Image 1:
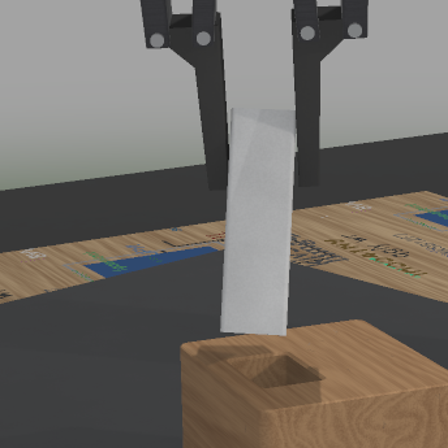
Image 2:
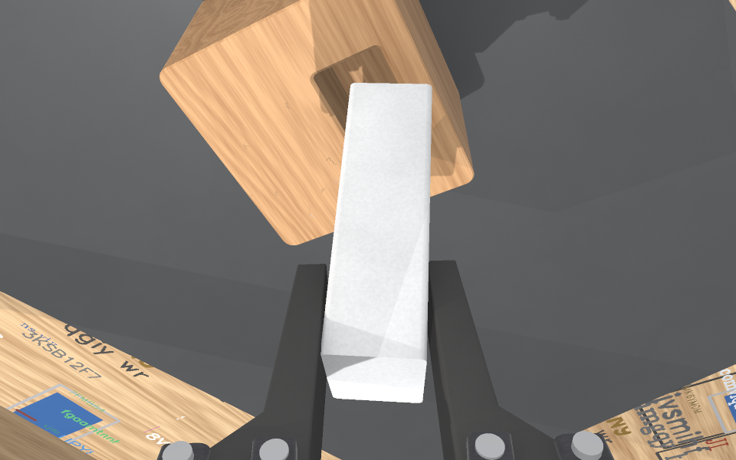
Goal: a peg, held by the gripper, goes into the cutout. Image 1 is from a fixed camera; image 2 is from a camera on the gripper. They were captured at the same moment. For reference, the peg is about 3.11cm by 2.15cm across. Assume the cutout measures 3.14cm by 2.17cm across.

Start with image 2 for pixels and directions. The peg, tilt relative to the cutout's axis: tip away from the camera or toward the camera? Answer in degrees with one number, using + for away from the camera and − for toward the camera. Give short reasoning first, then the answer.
If it were straight, the peg would be seen about 31° from end-on
It's seen about 49° from end-on
Its back end leans 49 - 31 = 18° away from the camera, so its tip points toward the camera
Answer: -18

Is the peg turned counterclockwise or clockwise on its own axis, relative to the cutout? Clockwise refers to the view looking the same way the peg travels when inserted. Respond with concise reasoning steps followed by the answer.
Across its tip, its midline runs from (353, 122) to (429, 124)
Matched to the cutout, that would run from (358, 132) to (427, 113)
So it's rolled about 24° clockwise
Answer: clockwise

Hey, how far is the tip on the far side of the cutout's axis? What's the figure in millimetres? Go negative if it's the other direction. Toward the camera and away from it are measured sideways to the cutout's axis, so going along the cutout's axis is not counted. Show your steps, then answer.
Image 2: tip at (391, 123), cutout at (368, 106)
Image 1: tip at (254, 333), cutout at (275, 369)
Let g be the gap along the axis, d the offset away from image 2's camera, and s the offset to the right in image 2
s ≈ 6.8 mm
In image 2 it looks 4.4 mm out along the axis: 0.5 g + 0.87 d - 0.03 s = 4.4
In image 1 it looks 11.8 mm out along the axis: 0.95 g + 0.32 d + 0.01 s = 11.8
Solving: g = 13.1 mm, d = -2.2 mm
Answer: -2.2

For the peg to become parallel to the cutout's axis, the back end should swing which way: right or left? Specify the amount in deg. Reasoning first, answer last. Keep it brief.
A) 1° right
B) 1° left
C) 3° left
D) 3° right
Tip at (391, 123)
50 mm back along its center line: (381, 282)
If it were straight, that would be at (393, 242)
The difference has a component of 11.1 px left
At about 4.34 px/mm, that's 11.1 / 4.34 = 2.6 mm
Its back end leans asin(2.6 / 50) = 3° that way, so its tip points right
Answer: D
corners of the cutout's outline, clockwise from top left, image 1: (227, 359), (286, 351), (324, 378), (263, 387)
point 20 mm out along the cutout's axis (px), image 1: (274, 312)
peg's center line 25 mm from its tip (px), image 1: (257, 259)
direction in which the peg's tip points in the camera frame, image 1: [-0.06, 0.99, -0.10]
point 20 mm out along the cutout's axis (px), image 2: (367, 142)
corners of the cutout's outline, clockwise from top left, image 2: (311, 77), (378, 46), (422, 133), (359, 158)
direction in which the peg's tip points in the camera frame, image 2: [0.07, -0.85, 0.52]
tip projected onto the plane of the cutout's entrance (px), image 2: (391, 100)
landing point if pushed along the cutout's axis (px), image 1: (254, 370)

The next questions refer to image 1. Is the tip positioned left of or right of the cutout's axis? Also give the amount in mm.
left, 6.9 mm

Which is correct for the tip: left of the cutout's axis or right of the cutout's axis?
left
